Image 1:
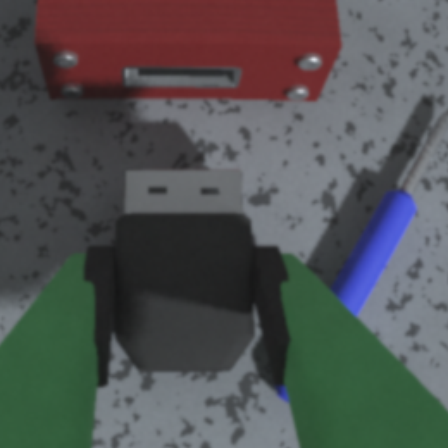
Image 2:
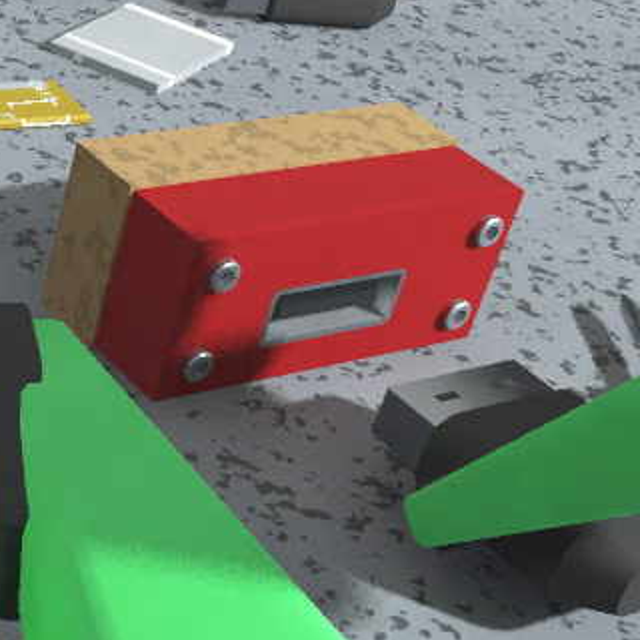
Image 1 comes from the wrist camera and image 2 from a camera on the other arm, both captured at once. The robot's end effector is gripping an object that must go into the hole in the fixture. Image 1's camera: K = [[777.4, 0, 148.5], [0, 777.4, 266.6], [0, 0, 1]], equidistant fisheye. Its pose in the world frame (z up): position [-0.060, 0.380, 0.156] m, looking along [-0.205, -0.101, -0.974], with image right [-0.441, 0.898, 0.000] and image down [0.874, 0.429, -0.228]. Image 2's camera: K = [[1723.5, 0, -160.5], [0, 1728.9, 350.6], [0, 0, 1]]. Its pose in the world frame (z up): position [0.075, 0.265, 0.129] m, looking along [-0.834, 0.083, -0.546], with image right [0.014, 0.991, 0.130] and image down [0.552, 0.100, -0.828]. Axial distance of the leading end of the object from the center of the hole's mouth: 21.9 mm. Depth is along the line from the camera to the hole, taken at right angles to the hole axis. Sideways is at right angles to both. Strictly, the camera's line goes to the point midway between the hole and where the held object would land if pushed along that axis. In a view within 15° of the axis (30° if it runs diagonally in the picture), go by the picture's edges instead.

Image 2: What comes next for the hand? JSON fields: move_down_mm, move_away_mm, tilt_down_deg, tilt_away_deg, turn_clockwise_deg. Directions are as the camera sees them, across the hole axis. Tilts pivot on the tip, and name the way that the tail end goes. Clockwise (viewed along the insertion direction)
{"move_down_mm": 0.0, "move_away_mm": 0.0, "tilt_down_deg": 0, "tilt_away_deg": 0, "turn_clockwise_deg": 0}
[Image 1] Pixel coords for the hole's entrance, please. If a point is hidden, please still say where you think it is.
[181, 77]
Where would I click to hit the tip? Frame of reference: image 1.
[182, 175]
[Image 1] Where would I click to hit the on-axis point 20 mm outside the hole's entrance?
[182, 166]
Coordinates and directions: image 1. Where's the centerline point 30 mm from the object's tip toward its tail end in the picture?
[184, 326]
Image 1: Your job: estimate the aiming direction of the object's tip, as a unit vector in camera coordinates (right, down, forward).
[0.00, -0.97, 0.23]
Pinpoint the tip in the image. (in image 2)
[442, 394]
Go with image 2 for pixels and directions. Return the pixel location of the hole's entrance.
[333, 307]
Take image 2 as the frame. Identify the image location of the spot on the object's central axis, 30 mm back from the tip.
[619, 535]
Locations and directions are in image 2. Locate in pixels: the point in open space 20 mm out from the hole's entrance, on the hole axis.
[432, 386]
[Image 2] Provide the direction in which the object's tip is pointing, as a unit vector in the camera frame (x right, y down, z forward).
[-0.45, -0.54, 0.71]
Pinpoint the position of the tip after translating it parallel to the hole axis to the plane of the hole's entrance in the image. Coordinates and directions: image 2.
[333, 307]
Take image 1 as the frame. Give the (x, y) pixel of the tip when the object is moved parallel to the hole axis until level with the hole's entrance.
[181, 77]
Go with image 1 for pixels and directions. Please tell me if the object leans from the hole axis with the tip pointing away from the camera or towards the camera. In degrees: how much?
0 deg
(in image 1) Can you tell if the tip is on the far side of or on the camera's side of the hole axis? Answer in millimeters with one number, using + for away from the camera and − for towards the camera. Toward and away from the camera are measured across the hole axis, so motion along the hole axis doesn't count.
0
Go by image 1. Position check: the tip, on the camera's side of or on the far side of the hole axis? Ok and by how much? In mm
0 mm
